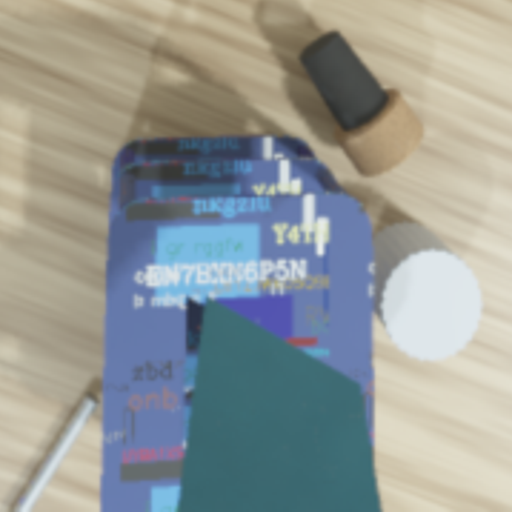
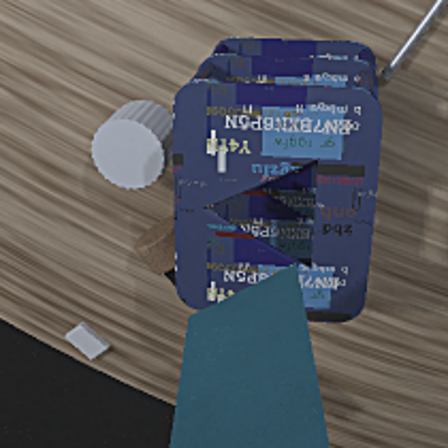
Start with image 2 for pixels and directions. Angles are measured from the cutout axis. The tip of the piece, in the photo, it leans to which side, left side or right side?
left
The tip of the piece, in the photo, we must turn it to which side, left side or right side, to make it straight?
right
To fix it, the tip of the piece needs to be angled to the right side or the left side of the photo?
It needs to be angled to the right side.
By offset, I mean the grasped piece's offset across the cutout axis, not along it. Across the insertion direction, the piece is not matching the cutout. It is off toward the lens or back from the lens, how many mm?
Back from the lens, 18.6 mm.
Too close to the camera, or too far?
Too far.
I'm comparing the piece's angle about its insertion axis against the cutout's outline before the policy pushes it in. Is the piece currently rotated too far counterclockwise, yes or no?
Yes.
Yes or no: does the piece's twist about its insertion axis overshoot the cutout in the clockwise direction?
No
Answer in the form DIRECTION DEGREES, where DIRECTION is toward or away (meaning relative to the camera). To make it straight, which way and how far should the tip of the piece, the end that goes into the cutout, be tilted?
toward 7
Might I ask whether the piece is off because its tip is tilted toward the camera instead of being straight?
No
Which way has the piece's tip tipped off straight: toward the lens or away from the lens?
Away from the lens, by 7°.
